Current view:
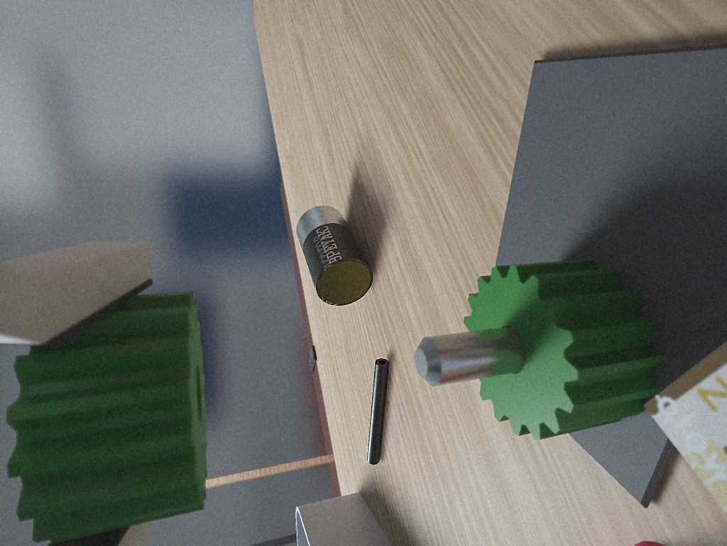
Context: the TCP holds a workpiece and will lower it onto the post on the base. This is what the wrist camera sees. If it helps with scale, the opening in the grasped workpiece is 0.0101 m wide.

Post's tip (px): (420, 362)
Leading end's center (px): (199, 393)
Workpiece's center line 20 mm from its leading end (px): (66, 412)
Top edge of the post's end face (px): (418, 348)
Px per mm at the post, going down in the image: 5.2
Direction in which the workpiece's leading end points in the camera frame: [0.95, -0.07, 0.30]
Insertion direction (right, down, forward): [0.95, -0.07, 0.30]
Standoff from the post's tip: 41.2 mm
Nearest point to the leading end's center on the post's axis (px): (197, 395)
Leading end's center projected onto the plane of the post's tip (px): (414, 362)
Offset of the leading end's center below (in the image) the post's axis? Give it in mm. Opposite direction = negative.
-0.3
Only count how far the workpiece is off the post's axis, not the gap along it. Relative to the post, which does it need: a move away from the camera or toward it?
toward
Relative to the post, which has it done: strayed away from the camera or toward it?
away
